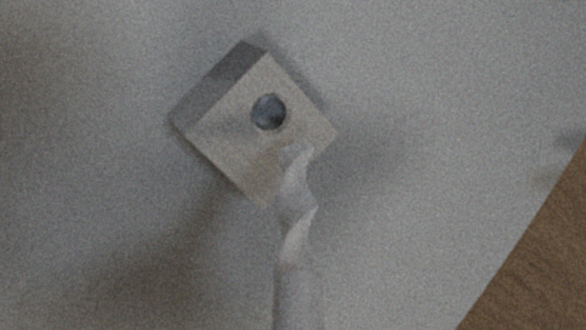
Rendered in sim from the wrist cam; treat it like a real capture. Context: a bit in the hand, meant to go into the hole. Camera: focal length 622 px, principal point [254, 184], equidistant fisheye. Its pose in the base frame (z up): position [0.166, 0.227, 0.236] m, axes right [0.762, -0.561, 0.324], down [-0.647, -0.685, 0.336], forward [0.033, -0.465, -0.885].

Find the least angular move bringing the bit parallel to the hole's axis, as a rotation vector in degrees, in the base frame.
[0, 26, 0]

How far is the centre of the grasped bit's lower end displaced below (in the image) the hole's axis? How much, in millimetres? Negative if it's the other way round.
9

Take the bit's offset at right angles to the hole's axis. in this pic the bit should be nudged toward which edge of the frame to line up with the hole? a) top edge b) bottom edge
a

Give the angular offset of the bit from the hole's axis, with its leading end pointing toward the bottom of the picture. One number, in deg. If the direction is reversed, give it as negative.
-14.8

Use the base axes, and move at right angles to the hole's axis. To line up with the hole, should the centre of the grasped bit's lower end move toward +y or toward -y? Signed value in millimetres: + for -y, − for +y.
-9

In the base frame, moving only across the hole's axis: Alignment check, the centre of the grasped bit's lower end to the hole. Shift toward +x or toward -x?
+x

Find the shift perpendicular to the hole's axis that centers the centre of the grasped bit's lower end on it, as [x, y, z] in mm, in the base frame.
[2.9, 9.2, 0.0]

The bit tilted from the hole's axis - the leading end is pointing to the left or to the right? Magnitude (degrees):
right, 20.9°

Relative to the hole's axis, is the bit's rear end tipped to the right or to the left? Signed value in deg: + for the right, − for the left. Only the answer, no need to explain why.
-20.9
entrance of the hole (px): [270, 114]
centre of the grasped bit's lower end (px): [296, 150]
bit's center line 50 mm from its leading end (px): [297, 247]
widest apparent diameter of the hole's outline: 36 px
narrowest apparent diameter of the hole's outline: 33 px
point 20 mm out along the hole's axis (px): [291, 128]
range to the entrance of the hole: 22.6 cm
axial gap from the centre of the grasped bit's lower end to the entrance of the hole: 17 mm
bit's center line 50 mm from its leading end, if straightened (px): [365, 203]
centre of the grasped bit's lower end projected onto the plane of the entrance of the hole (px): [278, 137]
